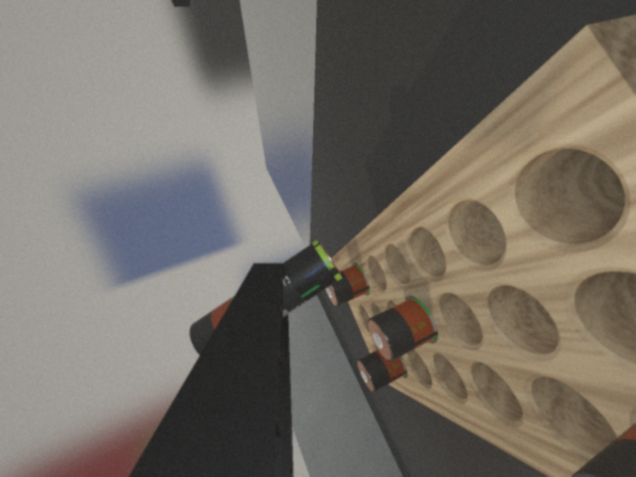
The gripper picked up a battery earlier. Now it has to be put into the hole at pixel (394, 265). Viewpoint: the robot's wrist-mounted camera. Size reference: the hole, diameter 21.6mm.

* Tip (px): (330, 258)
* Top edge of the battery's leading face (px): (317, 239)
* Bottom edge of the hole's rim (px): (403, 285)
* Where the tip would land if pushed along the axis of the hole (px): (386, 235)
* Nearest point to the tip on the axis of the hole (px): (340, 288)
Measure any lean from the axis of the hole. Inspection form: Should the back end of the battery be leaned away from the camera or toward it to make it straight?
The back end should be leaned 17° toward the camera.
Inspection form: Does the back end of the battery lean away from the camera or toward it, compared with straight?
The back end leans 17° away from the camera.
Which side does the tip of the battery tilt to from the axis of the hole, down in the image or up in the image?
Up
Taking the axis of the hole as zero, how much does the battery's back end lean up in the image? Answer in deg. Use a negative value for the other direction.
-11
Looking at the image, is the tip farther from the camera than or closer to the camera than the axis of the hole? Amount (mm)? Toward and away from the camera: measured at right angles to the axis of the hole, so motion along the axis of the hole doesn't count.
Closer, 5 mm
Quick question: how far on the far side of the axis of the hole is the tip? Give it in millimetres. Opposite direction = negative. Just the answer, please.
-5
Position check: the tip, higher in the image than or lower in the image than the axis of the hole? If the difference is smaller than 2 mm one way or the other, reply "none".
Higher
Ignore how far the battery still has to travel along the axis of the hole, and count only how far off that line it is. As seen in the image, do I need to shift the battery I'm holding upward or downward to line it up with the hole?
downward
